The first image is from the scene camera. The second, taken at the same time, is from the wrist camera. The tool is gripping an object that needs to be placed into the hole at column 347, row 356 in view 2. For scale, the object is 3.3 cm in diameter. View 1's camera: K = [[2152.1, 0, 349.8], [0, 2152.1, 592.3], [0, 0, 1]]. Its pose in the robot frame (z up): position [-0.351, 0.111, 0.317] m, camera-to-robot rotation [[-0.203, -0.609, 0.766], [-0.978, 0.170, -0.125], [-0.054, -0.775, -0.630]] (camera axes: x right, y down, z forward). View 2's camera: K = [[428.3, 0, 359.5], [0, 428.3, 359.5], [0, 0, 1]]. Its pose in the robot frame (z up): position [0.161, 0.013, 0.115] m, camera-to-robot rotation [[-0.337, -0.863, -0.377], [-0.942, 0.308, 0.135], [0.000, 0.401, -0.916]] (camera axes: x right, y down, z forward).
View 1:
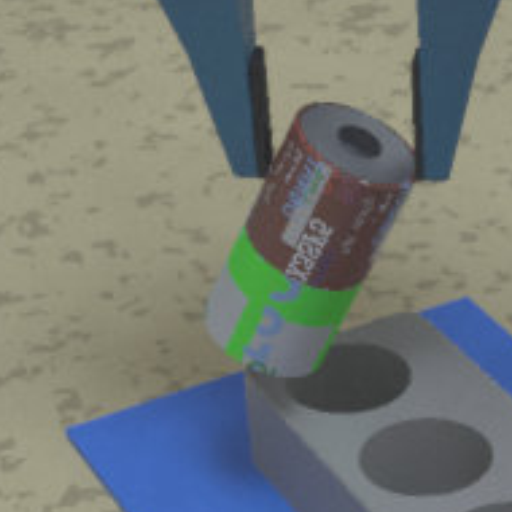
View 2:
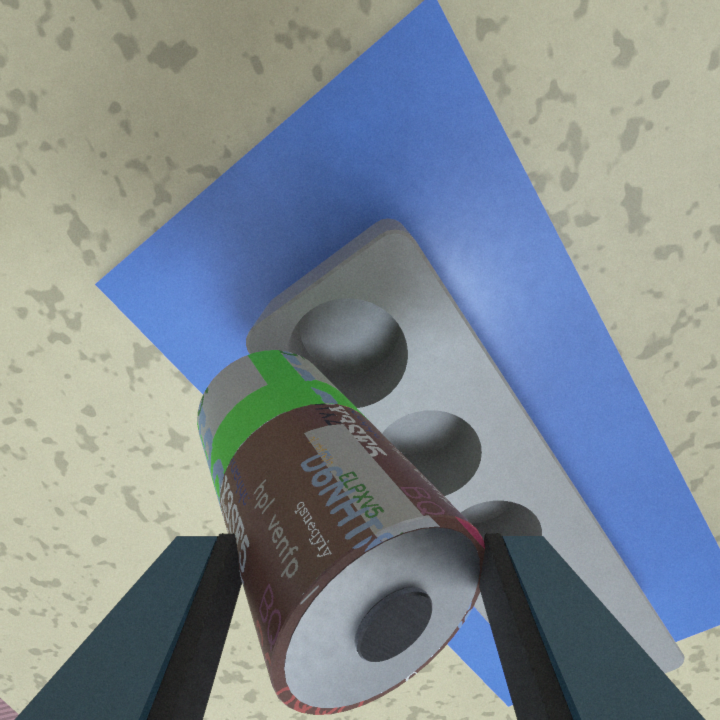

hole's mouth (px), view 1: (347, 377)
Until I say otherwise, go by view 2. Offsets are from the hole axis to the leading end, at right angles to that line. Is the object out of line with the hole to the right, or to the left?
left
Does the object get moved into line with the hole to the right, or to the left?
right
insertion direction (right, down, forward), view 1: [0.05, 0.77, 0.63]
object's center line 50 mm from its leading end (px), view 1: (340, 180)
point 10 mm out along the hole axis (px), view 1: (345, 345)
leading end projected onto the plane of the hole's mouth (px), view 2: (278, 380)
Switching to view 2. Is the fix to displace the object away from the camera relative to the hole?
No
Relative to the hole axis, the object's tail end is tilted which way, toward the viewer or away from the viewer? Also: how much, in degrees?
toward, 7°
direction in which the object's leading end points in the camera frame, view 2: [-0.45, -0.36, 0.82]
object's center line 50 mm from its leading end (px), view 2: (355, 559)
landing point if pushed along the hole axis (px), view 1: (268, 391)
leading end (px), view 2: (266, 411)
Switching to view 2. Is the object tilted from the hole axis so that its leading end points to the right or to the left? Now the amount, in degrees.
left, 26°
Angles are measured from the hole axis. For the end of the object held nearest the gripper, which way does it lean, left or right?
right
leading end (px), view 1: (263, 334)
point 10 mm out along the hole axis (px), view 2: (347, 371)
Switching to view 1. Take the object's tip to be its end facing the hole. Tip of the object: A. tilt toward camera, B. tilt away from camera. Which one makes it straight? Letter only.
A
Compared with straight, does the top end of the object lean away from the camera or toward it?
toward
